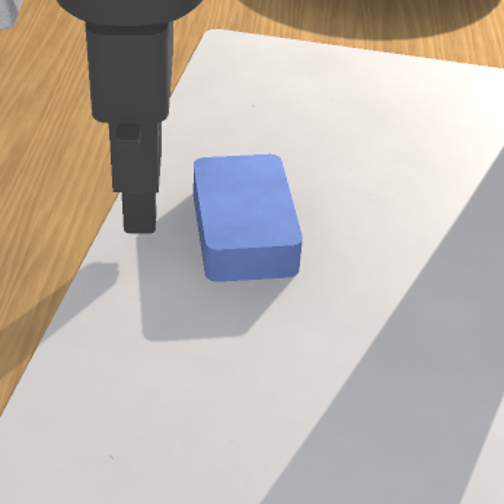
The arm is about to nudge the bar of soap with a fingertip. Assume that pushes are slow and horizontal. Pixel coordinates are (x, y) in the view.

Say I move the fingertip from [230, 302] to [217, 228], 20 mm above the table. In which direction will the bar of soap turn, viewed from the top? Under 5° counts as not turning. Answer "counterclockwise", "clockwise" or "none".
clockwise
